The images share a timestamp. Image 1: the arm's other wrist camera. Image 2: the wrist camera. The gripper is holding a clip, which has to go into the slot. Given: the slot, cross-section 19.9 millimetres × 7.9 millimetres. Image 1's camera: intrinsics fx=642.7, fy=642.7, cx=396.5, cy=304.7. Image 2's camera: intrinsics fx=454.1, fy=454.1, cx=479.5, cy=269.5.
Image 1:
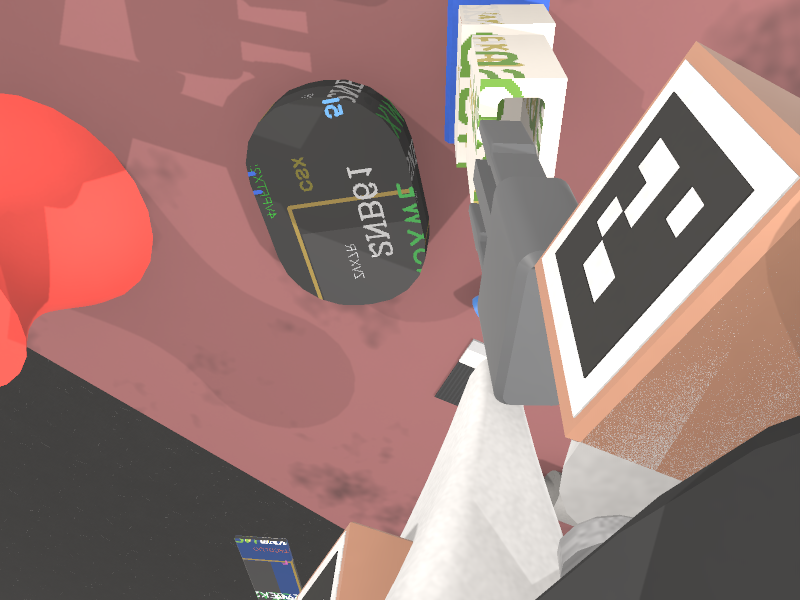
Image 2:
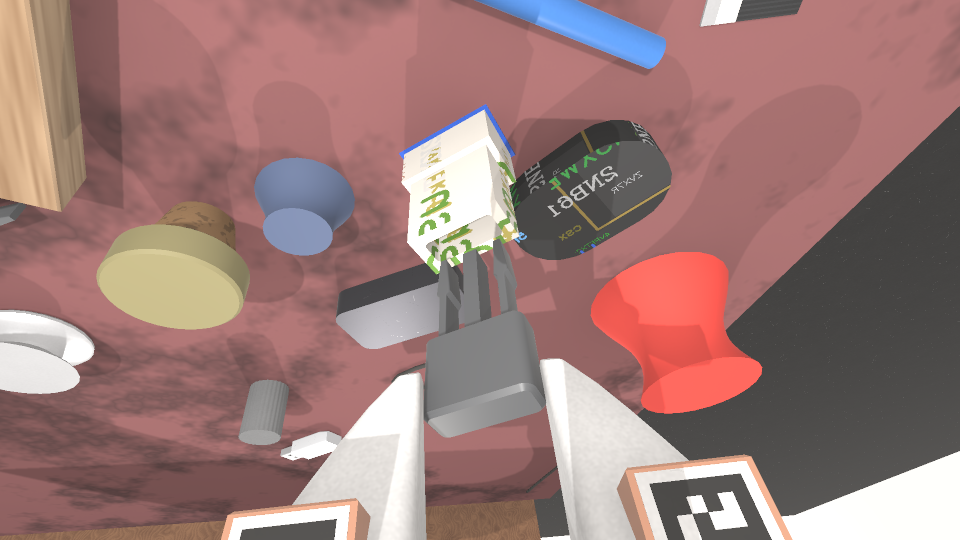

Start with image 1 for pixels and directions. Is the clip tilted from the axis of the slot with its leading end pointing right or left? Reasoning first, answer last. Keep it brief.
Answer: Leading end at (494, 168)
30 mm back along its center line: (525, 266)
If it were straight, that would be at (512, 266)
The difference has a component of 12.3 px right
At about 7.66 px/mm, that's 12.3 / 7.66 = 1.6 mm
Its rear end leans asin(1.6 / 30) = 3° that way, so its leading end points left
Answer: left
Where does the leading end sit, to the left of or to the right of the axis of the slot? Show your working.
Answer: Leading end at (494, 168), slot at (516, 153)
Gap along the axis ≈ 4.4 mm
Pushed straight in, it lands at (492, 158)
Its miss has a component of 25.0 px left
Scale that way ≈ 5.84 px/mm
Offset = 25.0 / 5.84 = 4.3 mm
Answer: left
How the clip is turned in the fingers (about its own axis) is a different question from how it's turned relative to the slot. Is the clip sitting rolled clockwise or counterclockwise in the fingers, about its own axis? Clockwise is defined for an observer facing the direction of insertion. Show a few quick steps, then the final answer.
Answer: Across its leading end, its midline runs from (473, 168) to (514, 169)
Square in the fingers, that would run from (476, 161) to (511, 176)
So it's rolled about 22° counterclockwise
Answer: counterclockwise
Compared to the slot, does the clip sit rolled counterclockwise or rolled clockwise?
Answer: clockwise
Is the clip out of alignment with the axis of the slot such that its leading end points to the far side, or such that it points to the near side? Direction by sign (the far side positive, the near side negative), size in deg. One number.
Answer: -1
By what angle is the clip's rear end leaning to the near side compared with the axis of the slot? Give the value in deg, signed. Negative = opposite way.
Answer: -1
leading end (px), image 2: (475, 259)
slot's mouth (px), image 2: (463, 239)
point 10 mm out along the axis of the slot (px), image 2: (465, 265)
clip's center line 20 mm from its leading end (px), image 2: (478, 315)
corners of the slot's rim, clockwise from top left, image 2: (423, 245), (489, 213), (503, 233), (439, 263)
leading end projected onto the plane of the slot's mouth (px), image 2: (474, 248)
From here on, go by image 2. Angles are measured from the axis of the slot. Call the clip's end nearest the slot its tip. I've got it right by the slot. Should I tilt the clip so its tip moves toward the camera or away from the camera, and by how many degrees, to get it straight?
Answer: Tip toward the camera, 3°
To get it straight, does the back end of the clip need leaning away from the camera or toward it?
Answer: Away from the camera
